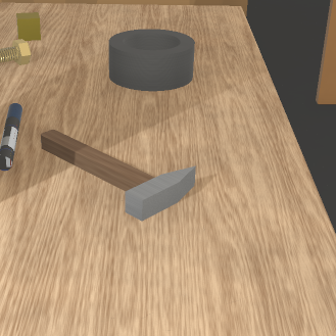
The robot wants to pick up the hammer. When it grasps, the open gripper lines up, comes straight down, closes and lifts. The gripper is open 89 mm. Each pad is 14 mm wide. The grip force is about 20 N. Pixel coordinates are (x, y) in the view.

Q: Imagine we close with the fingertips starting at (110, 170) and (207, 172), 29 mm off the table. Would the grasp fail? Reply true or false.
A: true
